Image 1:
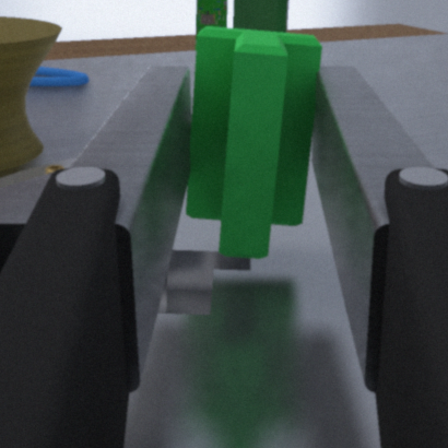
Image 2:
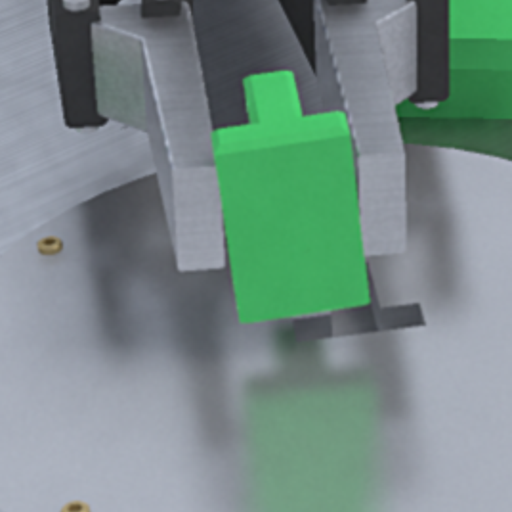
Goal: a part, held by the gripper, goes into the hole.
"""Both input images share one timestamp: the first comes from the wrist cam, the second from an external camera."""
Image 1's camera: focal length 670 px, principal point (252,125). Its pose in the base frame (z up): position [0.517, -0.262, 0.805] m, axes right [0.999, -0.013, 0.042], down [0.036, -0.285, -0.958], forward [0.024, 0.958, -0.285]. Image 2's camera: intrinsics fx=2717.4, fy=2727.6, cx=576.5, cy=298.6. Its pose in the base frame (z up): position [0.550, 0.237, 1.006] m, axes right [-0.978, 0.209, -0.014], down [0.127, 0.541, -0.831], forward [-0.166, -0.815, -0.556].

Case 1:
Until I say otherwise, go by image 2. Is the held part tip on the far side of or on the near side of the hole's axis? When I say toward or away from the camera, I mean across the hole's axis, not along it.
Near side

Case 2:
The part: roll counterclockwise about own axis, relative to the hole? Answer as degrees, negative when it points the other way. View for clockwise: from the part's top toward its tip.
-1

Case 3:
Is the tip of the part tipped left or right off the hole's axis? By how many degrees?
2° right

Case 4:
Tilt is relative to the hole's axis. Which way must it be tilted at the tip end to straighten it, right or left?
left

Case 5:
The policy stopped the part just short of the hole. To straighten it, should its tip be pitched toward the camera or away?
Its tip should be pitched toward the camera.
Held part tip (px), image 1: (243,233)
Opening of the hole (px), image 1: (188,279)
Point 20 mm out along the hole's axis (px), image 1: (190,174)
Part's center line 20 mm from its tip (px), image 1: (252,127)
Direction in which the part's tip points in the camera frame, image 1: [-0.09, 0.96, 0.25]
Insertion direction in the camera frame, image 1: [-0.04, 0.96, 0.28]
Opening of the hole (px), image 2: (352,298)
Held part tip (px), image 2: (298,281)
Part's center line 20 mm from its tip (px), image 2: (284,183)
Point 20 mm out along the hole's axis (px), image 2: (345,200)
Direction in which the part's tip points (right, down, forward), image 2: [0.05, 0.81, 0.59]
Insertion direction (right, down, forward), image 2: [0.01, 0.83, 0.56]
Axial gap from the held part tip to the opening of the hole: 7.4 mm
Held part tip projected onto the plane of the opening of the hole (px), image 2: (301,317)
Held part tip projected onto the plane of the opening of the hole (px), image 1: (241,270)
